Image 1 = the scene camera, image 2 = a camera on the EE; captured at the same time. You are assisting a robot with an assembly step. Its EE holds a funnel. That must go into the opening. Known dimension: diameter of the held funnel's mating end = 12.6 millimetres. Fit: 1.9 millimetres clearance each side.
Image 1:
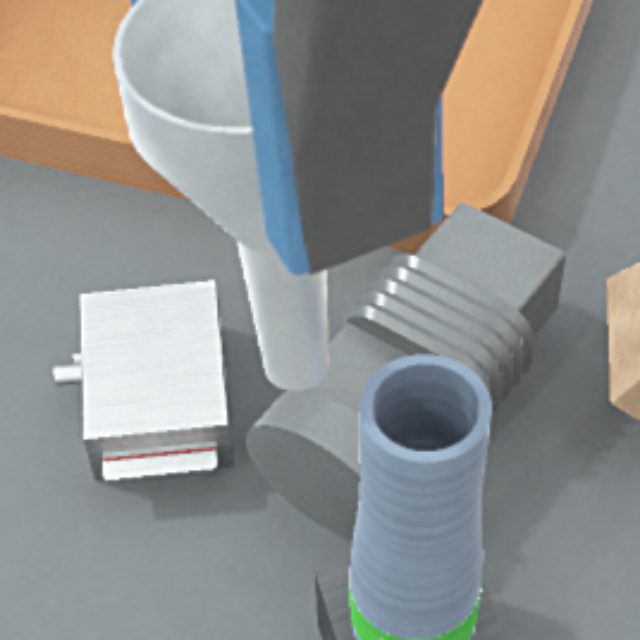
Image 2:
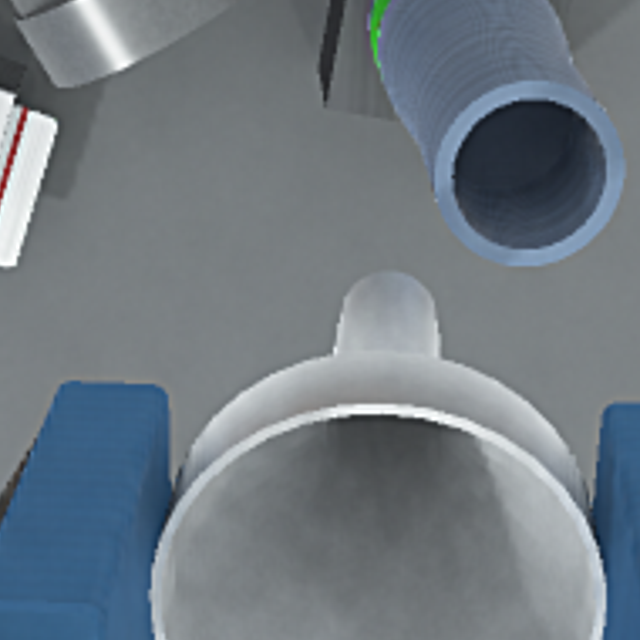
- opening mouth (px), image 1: [425, 407]
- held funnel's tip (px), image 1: [297, 366]
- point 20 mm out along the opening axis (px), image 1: [430, 325]
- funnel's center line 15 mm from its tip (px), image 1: [288, 298]
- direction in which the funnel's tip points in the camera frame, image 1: [0.10, 0.58, 0.81]
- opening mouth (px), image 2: [529, 175]
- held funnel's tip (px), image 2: [388, 315]
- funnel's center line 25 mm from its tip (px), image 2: [385, 413]
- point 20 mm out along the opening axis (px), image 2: [560, 239]
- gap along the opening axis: 2.0 mm
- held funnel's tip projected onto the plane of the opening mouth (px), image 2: [387, 308]
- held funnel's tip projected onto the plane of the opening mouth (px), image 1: [297, 373]
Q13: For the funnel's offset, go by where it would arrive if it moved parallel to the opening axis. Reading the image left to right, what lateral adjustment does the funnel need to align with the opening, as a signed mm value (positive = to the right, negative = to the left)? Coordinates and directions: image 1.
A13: +19.9 mm
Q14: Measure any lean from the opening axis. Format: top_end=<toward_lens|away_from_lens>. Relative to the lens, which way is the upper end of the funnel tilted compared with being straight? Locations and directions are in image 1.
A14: top_end=away_from_lens
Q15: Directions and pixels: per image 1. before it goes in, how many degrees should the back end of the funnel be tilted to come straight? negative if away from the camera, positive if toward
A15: +5°
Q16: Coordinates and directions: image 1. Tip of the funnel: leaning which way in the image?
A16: Right
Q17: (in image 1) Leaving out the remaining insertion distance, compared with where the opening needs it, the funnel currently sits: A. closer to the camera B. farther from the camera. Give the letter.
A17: B
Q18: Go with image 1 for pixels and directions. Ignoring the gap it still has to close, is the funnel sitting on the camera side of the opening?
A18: No
